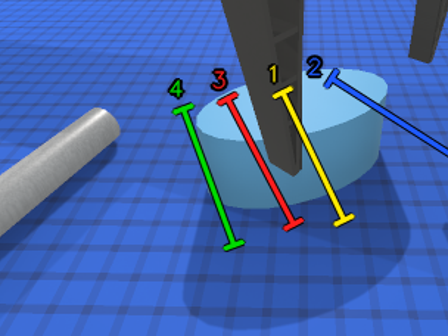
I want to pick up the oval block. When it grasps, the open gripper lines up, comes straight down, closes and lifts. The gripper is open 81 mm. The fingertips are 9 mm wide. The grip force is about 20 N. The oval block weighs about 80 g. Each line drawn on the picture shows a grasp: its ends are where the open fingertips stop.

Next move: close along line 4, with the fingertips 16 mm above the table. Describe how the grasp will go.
It slips out as the fingers close.
